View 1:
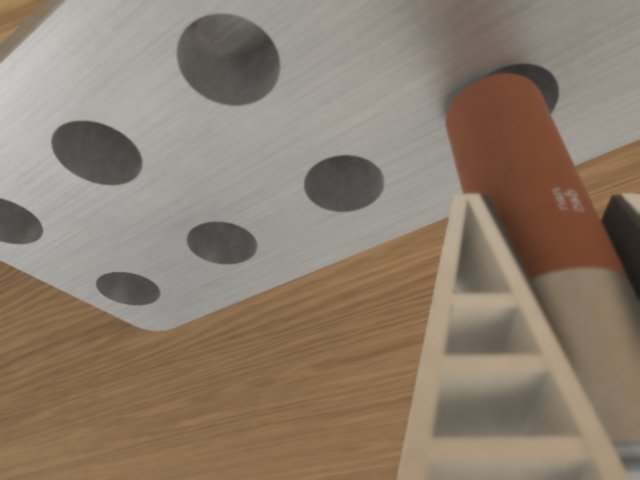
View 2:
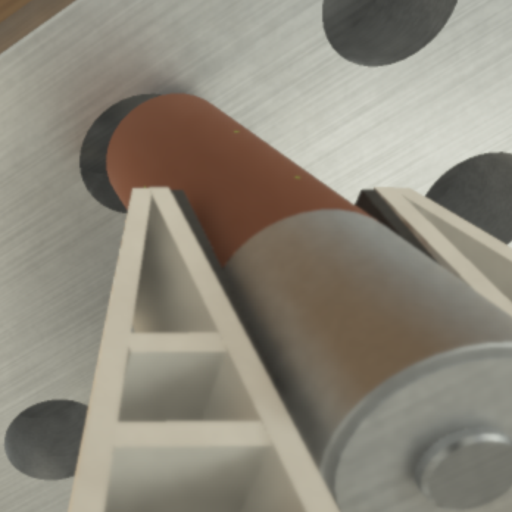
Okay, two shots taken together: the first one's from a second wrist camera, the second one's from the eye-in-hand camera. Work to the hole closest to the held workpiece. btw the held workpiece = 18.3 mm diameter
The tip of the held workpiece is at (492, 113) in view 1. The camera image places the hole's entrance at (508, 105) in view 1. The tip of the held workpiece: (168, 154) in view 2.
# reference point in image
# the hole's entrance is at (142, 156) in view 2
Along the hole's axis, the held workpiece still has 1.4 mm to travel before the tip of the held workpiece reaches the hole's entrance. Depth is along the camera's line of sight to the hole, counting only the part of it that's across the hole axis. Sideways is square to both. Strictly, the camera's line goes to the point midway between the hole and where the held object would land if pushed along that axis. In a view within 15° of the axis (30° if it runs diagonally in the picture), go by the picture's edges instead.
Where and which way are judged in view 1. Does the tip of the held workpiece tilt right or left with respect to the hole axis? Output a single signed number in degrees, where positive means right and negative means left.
0

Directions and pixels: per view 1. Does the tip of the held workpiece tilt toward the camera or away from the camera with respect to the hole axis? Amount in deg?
0°

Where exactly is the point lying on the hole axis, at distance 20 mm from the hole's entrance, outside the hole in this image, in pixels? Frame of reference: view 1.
(535, 177)

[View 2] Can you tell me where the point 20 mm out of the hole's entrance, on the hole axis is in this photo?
(186, 207)

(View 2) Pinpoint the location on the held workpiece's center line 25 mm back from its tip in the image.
(232, 222)

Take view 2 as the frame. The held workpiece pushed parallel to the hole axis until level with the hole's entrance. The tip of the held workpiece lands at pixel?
(165, 151)

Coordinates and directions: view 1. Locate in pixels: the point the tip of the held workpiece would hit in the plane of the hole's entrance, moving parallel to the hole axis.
(490, 108)

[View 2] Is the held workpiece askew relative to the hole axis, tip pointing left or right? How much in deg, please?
1° right

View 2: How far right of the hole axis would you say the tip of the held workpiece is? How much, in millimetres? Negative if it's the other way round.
3.4

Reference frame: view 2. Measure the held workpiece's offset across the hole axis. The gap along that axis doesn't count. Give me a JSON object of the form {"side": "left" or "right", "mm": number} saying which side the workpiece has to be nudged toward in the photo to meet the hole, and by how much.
{"side": "left", "mm": 3.4}
